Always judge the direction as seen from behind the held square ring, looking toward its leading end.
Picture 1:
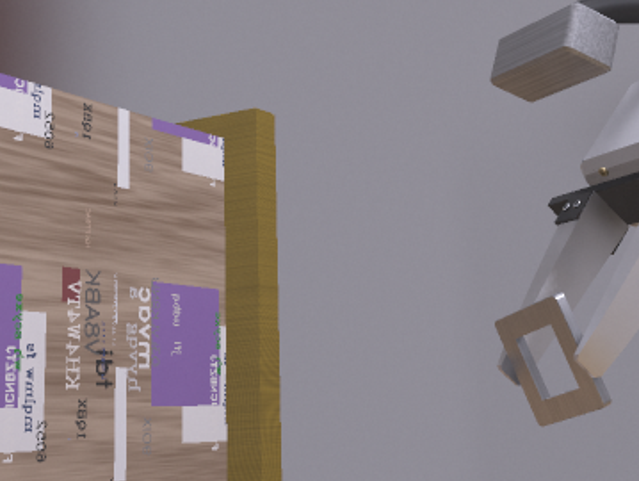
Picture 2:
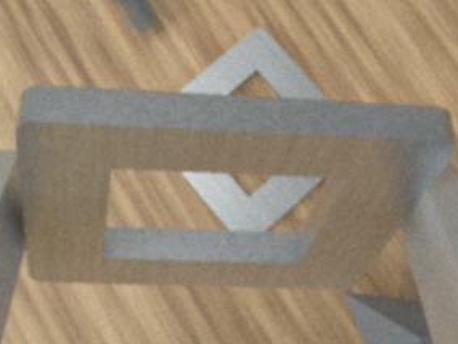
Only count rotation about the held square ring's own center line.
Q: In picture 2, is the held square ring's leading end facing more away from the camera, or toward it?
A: away

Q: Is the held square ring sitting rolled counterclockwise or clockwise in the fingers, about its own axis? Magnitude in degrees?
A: 7.8 deg clockwise

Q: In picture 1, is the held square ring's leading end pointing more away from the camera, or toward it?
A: toward
